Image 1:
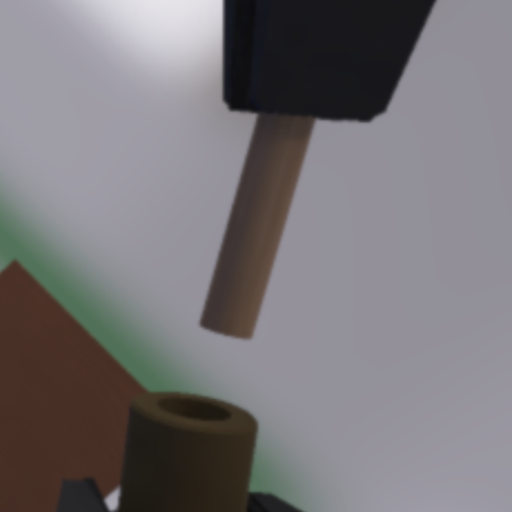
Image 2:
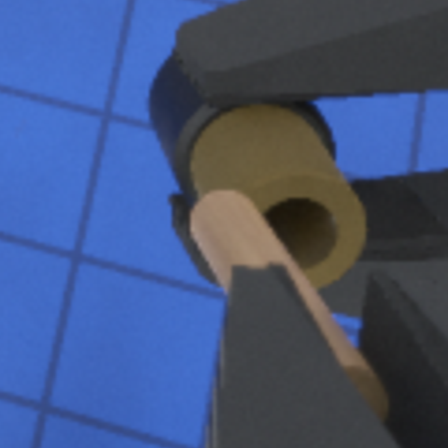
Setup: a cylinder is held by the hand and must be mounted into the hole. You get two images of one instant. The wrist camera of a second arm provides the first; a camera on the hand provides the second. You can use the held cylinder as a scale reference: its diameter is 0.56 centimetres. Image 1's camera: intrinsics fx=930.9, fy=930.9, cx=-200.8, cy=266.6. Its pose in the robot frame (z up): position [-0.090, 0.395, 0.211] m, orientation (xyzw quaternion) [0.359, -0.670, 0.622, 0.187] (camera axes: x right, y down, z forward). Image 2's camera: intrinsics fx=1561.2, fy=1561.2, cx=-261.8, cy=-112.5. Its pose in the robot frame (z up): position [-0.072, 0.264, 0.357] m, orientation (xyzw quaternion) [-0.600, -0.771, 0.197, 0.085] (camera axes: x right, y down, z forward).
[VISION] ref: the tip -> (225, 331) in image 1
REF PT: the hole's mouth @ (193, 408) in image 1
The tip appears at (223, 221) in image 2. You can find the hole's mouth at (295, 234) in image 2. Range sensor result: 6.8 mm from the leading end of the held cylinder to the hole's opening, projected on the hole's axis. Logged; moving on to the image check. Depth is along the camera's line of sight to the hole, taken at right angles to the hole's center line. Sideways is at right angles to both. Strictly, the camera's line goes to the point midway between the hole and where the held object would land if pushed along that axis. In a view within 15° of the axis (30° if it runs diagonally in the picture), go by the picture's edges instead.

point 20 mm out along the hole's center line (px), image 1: (219, 219)
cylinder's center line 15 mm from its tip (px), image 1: (262, 199)
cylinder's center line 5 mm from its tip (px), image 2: (239, 245)
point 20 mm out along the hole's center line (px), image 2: (368, 367)
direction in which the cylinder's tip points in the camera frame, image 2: [0.06, -0.17, 0.98]
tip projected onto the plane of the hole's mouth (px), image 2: (205, 183)
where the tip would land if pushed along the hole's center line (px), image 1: (216, 389)
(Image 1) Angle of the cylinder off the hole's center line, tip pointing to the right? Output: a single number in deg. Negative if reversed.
-7
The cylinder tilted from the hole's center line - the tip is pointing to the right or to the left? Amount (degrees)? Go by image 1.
7° left
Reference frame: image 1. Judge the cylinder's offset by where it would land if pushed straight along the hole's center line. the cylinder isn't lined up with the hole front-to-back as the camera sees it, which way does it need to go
forward, toward the camera
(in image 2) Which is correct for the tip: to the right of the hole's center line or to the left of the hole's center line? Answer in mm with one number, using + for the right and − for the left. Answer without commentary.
-4.9
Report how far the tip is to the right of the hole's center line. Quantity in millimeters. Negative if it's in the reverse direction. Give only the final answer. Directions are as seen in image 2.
-4.9
